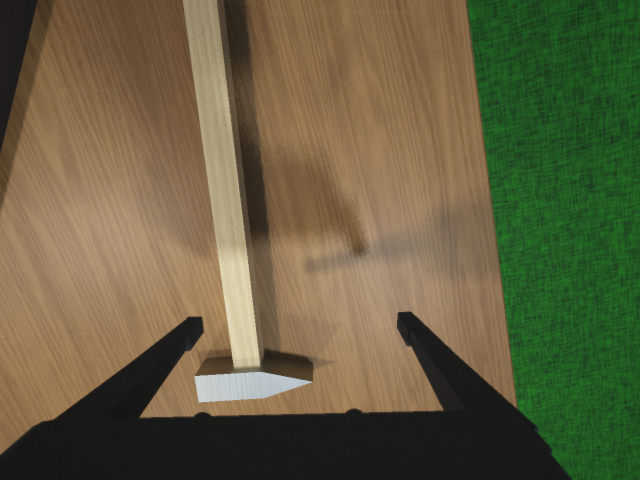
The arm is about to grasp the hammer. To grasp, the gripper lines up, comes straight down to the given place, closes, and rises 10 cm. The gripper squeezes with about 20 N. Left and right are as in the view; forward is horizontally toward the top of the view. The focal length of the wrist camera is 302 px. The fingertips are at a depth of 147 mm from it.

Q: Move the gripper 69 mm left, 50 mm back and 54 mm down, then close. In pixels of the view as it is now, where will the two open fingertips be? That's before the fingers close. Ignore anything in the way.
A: (138, 354) and (274, 351)

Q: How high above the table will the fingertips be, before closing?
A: 9 mm

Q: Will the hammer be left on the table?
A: No

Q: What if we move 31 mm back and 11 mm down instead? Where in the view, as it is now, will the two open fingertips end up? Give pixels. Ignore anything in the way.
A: (215, 368) and (388, 364)

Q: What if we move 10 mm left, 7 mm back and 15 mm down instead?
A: (196, 323) and (371, 319)
